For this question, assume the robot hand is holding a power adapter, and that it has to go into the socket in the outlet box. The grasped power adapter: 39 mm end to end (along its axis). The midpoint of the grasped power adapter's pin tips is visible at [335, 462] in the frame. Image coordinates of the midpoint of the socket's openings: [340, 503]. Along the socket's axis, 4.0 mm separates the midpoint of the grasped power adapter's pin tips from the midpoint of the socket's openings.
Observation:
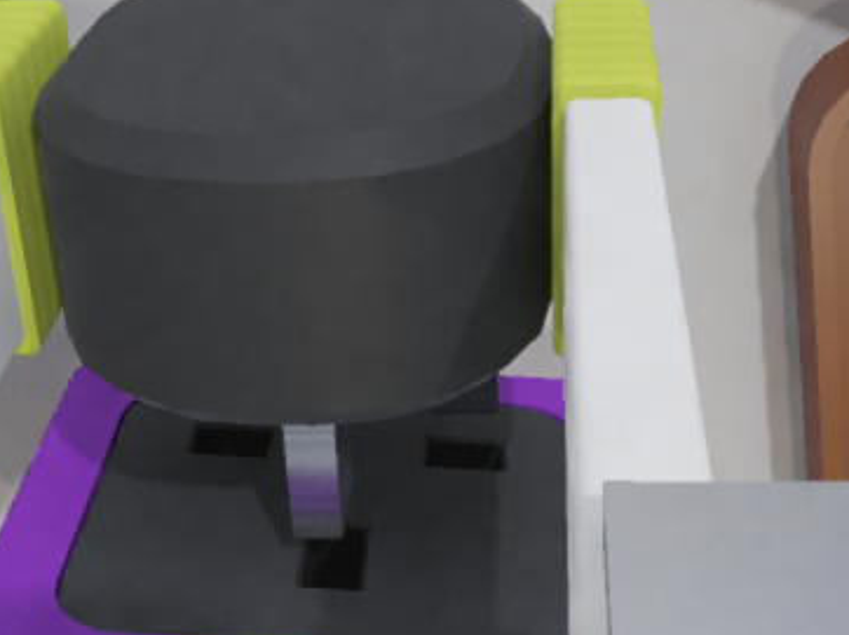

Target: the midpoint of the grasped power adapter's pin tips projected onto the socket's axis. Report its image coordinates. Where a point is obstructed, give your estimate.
[342, 465]

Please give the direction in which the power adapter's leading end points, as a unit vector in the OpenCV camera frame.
[0.02, 0.88, 0.47]

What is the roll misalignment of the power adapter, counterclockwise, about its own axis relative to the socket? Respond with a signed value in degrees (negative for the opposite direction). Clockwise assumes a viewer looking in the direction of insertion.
-2

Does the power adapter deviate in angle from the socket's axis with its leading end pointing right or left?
right

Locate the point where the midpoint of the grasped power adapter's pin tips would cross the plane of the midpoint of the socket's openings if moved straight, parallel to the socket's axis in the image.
[333, 500]

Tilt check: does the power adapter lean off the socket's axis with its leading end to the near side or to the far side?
far side

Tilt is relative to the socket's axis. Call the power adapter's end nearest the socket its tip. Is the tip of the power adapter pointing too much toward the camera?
No

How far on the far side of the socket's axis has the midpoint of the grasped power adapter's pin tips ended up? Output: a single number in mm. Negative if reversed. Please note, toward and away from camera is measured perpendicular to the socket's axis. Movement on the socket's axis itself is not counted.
0.5
